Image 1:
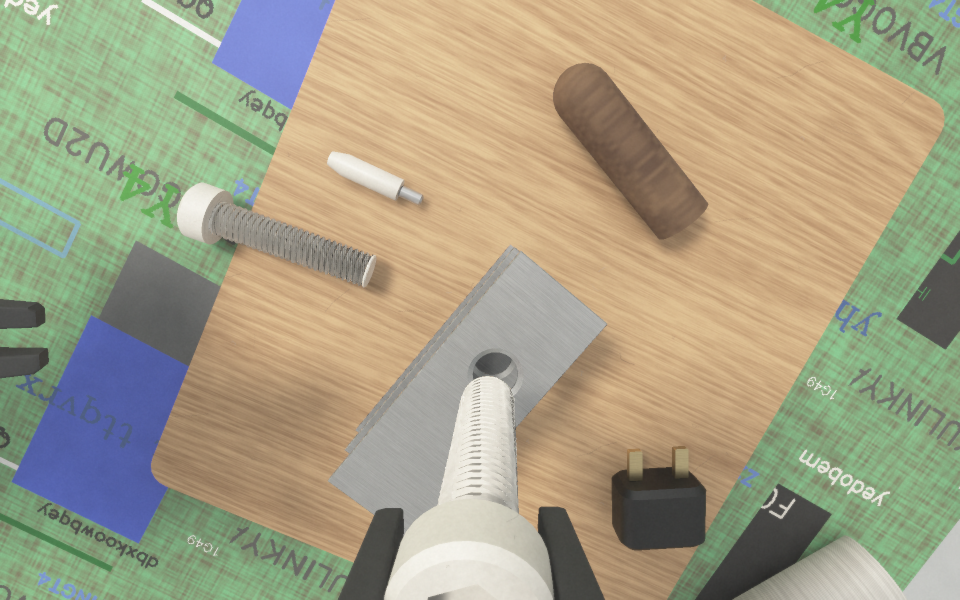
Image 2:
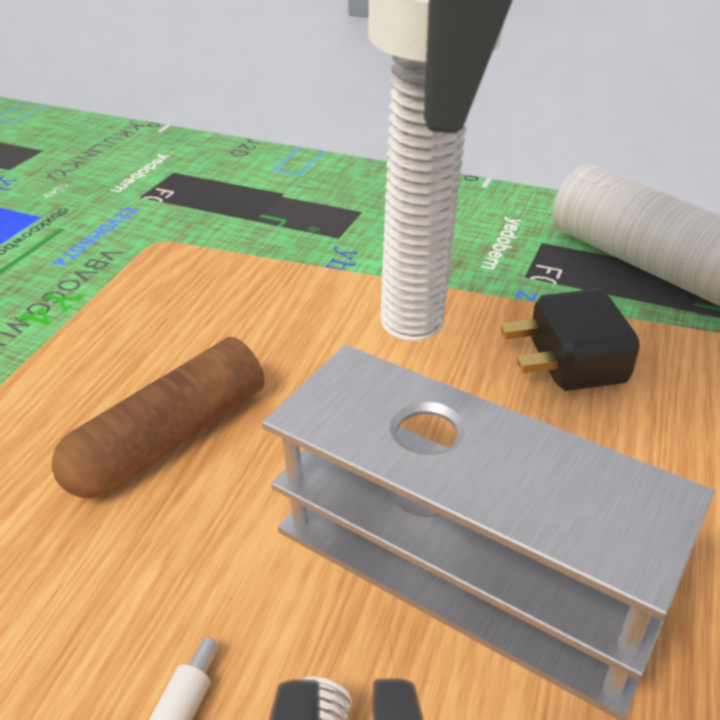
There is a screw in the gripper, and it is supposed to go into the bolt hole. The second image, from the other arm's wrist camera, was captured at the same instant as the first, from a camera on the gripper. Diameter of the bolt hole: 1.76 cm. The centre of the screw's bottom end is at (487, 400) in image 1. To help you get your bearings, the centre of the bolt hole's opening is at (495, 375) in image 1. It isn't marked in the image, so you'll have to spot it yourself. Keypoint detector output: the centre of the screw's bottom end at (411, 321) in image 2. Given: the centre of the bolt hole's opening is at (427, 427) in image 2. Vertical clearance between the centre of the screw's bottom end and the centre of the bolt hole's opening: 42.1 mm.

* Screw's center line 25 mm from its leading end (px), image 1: (484, 438)
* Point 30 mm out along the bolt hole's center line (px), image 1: (500, 403)
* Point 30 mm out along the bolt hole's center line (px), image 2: (430, 346)
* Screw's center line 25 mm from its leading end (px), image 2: (418, 237)
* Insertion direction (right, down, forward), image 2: [0.03, 0.77, 0.64]
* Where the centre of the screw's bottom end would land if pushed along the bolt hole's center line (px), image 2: (409, 440)
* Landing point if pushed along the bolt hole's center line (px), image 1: (484, 361)
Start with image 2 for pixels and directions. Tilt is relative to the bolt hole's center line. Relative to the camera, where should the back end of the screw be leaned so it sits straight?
Away from the camera
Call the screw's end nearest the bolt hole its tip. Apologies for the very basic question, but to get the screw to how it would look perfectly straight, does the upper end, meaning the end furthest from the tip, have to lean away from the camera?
Yes
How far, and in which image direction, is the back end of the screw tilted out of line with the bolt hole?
3° to the right
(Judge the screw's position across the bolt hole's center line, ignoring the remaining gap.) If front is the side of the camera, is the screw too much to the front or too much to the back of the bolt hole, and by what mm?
Too much to the front, 5 mm.
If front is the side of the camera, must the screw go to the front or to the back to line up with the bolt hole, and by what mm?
To the back, 5 mm.
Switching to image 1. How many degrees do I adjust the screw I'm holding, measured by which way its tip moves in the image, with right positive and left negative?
-4°
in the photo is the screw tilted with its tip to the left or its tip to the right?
right
